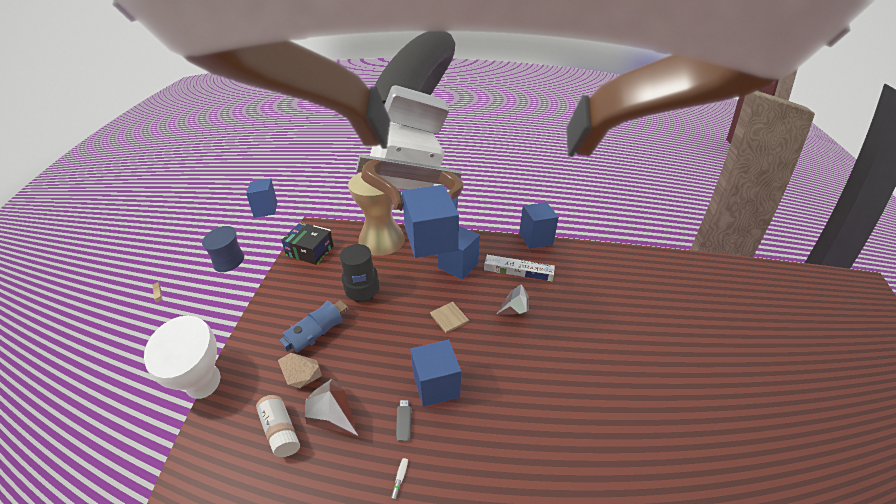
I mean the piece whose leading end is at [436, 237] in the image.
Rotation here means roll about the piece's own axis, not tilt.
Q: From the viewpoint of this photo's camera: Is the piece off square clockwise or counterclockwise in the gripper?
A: counterclockwise
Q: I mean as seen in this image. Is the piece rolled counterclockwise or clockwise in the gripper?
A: counterclockwise
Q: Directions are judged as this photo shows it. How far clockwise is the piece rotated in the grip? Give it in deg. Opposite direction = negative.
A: -19
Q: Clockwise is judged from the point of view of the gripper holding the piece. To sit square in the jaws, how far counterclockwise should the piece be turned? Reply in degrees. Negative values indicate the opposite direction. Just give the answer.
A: +19
